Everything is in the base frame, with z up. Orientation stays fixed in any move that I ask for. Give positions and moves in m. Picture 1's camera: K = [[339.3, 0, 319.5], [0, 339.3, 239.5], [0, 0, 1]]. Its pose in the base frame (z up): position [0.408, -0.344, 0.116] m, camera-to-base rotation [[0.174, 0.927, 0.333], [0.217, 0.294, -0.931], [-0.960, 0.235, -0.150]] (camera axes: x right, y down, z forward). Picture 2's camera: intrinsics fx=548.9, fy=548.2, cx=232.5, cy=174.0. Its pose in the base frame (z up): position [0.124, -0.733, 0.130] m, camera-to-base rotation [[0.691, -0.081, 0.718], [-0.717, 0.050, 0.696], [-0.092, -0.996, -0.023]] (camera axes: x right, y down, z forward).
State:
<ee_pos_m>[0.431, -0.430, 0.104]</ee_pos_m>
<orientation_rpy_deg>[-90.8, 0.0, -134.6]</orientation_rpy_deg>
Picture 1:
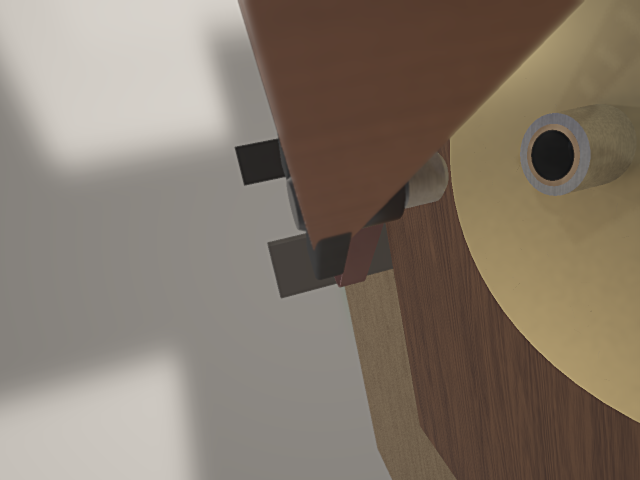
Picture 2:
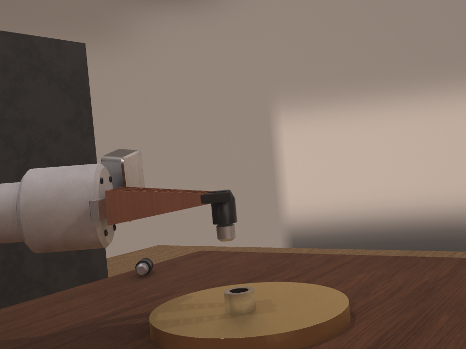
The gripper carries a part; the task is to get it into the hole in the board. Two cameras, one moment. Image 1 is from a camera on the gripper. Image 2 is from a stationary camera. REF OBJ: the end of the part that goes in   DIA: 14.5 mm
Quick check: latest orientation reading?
[-90.8, 0.0, -134.6]
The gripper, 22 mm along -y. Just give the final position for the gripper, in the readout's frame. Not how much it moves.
[0.431, -0.452, 0.104]
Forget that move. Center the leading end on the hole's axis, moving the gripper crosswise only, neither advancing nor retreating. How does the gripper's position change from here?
[0.004, -0.005, 0.000]
